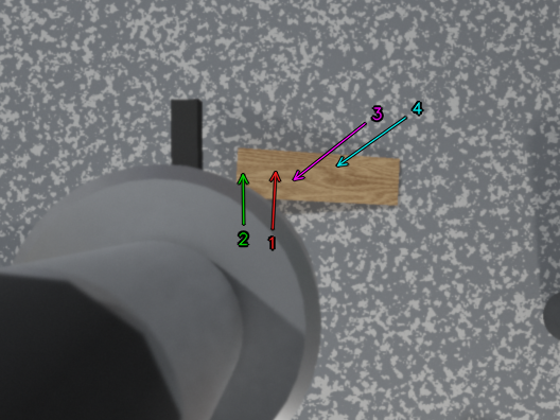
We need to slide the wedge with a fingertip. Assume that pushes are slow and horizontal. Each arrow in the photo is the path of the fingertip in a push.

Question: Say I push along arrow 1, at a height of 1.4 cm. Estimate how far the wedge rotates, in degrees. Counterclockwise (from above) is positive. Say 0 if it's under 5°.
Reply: -20
